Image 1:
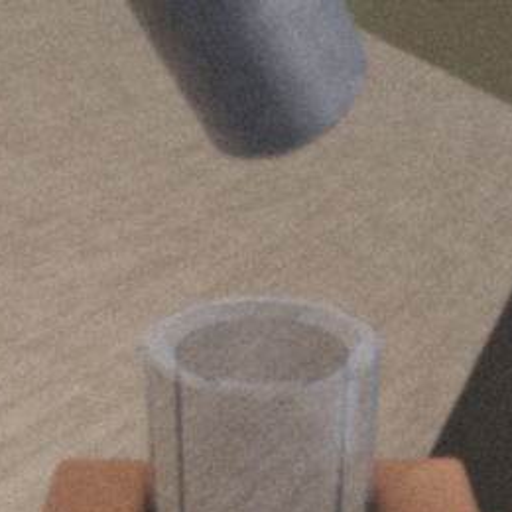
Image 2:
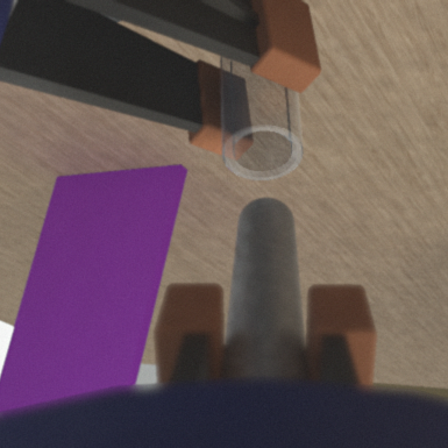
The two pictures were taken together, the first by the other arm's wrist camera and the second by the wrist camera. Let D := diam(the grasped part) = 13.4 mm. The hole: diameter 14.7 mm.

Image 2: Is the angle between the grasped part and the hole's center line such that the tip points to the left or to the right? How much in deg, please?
Right, 1°
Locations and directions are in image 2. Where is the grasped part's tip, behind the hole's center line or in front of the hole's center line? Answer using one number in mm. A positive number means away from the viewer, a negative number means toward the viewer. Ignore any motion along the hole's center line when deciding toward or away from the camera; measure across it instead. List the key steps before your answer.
Image 2: tip at [266, 223], hole at [262, 155]
Image 1: tip at [292, 105], hole at [261, 339]
Let g be the gap along the axis, d the offset away from image 2's camera, and s the offset to the right in image 2
s ≈ -0.1 mm
In image 2 it looks 15.8 mm out along the axis: 0.75 g + 0.66 d = 15.8
In image 1 it looks 2.2 mm across the axis (right is positive): 0.79 d - 0.61 s = 2.2
Solving: g = 18.7 mm, d = 2.7 mm
Answer: 2.7
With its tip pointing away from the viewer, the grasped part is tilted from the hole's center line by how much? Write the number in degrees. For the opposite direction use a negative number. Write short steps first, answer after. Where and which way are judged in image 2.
If it were straight, the grasped part would be seen about 54° from end-on
It's seen about 20° from end-on
Its tail end leans 54 - 20 = 34° toward the viewer, so its tip points away from the viewer
Answer: 34
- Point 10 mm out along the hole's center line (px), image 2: [264, 187]
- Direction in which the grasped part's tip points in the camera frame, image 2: [0.02, -0.47, 0.88]
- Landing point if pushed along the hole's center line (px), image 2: [262, 162]
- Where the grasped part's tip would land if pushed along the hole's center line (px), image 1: [287, 331]
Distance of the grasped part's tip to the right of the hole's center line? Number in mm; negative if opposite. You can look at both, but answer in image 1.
2.2
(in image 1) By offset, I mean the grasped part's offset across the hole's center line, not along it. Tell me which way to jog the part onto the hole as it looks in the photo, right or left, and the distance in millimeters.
Left, 2.2 millimeters
